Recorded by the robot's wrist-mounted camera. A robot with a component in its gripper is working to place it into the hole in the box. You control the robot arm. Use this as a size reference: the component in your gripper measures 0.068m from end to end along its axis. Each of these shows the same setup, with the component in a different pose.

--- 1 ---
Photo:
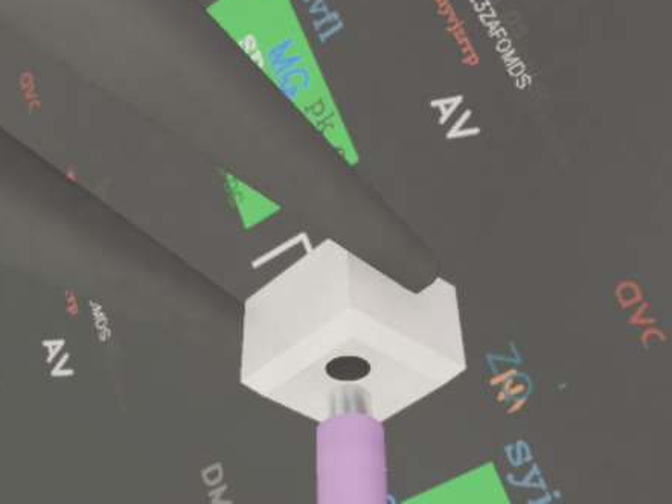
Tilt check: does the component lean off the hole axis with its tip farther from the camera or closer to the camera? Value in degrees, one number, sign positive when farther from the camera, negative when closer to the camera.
0

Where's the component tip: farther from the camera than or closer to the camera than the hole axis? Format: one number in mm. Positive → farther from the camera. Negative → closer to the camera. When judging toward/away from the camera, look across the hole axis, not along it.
0.0

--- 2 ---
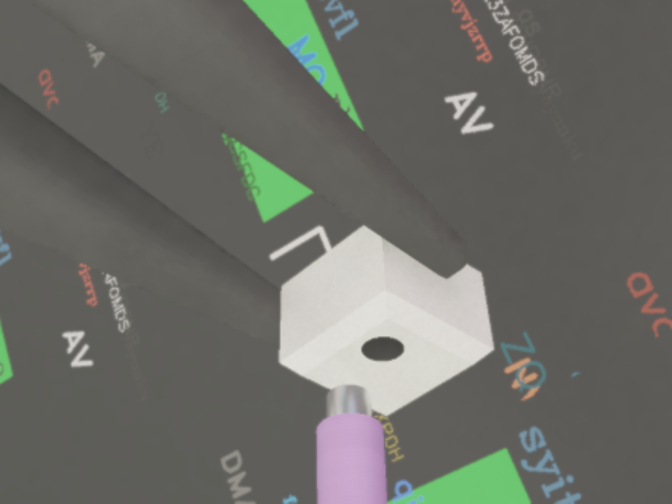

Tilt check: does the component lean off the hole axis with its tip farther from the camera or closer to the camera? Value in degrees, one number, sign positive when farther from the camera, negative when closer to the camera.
0

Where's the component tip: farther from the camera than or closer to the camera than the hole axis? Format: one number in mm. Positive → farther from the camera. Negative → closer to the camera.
-4.8

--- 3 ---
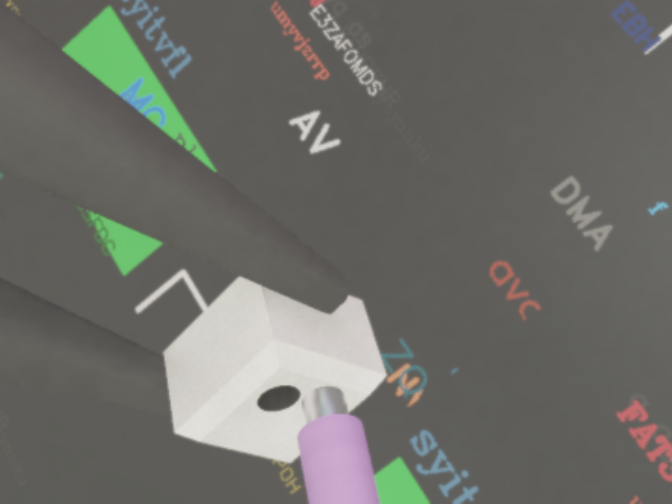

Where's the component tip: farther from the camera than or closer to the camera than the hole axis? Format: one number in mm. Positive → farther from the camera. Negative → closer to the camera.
-6.4

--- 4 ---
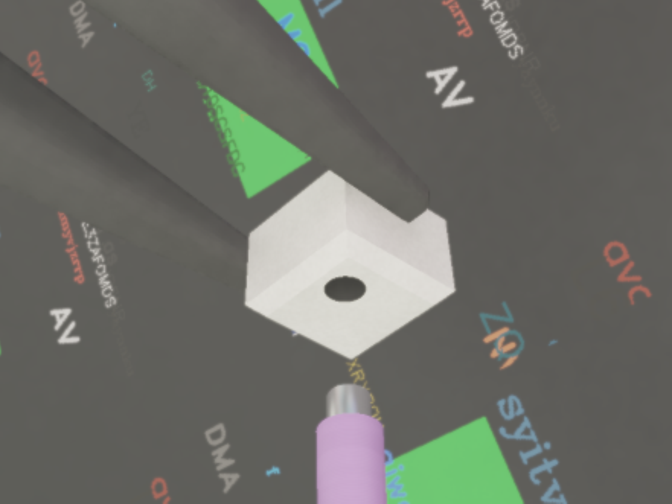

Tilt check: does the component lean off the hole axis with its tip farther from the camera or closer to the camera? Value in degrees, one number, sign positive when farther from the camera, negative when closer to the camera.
0

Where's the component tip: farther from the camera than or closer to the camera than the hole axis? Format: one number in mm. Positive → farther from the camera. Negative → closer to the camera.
0.0

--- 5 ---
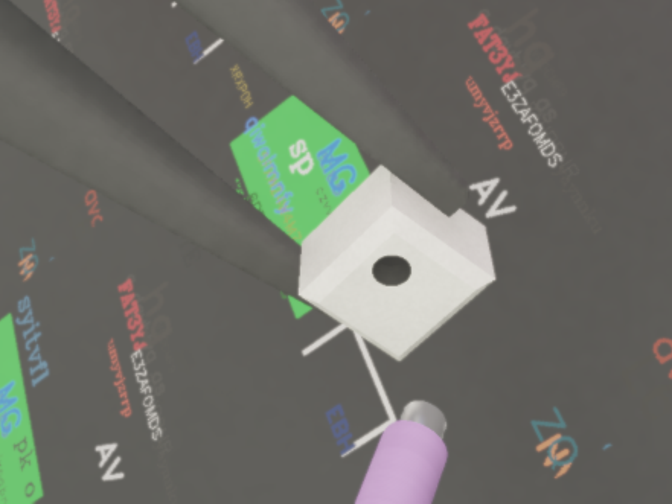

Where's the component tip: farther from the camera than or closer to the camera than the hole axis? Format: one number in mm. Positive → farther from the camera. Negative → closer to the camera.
+2.9

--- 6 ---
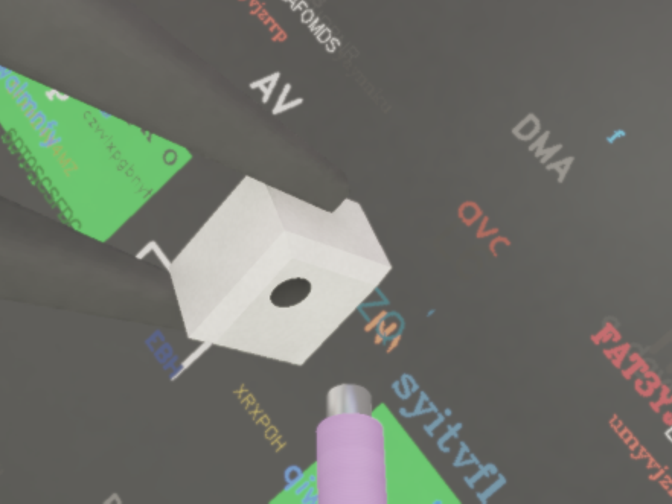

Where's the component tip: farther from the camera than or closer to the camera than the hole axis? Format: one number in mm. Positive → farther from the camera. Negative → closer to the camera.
+3.5

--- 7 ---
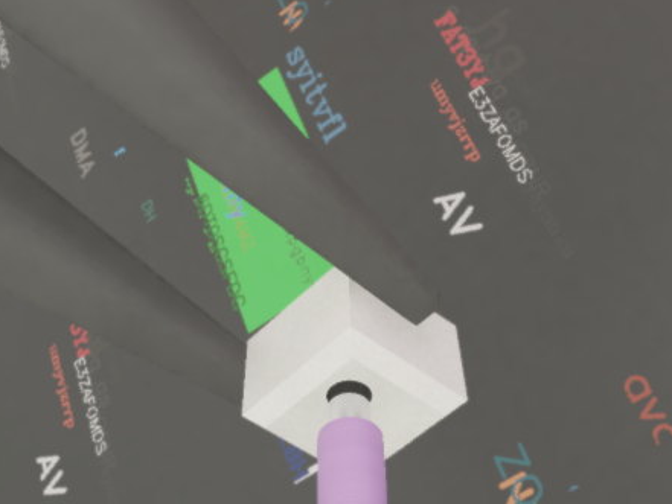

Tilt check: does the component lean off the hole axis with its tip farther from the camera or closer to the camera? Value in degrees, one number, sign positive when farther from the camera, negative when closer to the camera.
0

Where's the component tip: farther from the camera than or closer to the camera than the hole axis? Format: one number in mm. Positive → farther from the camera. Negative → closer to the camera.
0.0

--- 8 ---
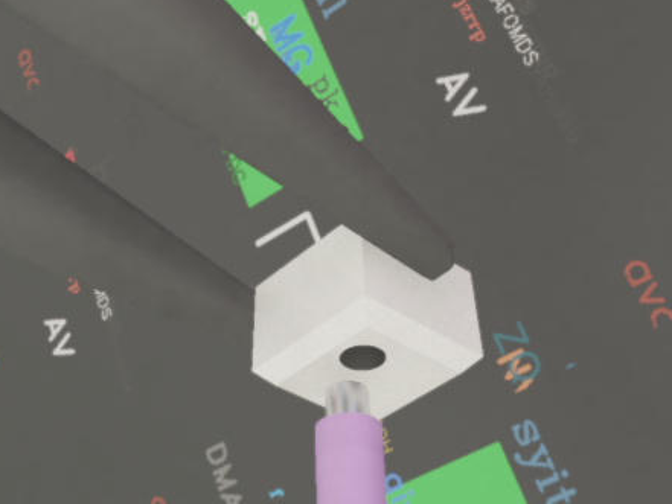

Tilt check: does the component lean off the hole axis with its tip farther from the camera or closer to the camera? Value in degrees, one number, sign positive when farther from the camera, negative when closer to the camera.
-3

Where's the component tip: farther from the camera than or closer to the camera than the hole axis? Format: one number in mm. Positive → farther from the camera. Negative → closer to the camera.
+3.1
